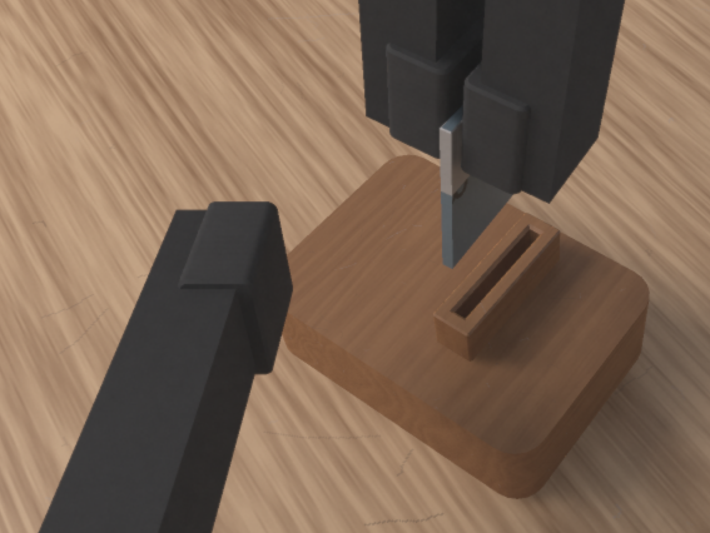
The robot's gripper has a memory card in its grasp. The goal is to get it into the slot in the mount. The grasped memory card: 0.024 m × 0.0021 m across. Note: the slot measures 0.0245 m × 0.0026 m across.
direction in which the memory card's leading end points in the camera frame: [-0.04, 0.67, 0.74]
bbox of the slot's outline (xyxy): [454, 226, 540, 316]
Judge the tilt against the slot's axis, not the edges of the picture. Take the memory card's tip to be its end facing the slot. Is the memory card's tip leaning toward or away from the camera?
It's leaning toward the camera.
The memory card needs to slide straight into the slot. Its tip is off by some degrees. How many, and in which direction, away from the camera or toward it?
4 degrees, toward the camera.
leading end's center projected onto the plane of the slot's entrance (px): x=486, y=270
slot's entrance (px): x=498, y=270
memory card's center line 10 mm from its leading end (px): x=483, y=185
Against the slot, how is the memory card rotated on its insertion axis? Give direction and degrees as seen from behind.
Anticlockwise 6°
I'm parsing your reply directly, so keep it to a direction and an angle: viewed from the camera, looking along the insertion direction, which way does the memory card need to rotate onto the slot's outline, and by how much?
clockwise 6°
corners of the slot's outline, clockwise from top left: x=529, y=226, x=540, y=232, x=465, y=316, x=454, y=310
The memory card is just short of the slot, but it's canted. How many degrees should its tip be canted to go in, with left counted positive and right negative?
-4°
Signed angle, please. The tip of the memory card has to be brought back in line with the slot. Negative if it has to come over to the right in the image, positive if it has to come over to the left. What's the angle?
-4°
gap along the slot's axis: 14.2 mm
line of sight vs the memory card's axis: 43°
